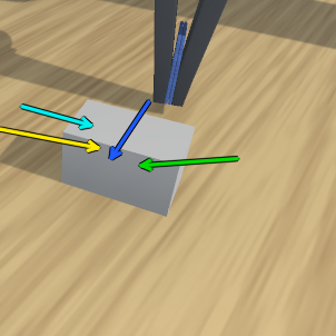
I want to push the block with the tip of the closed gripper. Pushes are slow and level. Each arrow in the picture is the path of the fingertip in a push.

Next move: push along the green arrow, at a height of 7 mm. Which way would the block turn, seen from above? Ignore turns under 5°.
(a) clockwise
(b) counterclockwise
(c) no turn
c
